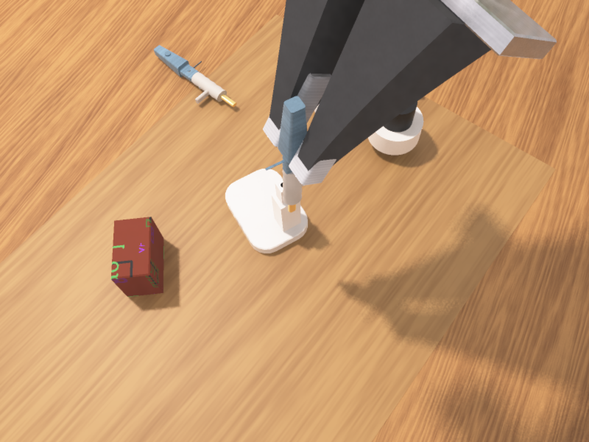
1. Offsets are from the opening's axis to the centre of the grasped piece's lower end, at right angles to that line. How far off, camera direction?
20.7 mm too close to the camera.
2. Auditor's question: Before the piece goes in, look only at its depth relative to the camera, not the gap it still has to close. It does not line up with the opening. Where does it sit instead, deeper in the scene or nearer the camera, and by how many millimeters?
Nearer the camera, 20.7 mm
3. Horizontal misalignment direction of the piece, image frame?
right
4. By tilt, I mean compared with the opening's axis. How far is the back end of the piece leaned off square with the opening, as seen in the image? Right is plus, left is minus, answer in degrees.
3°
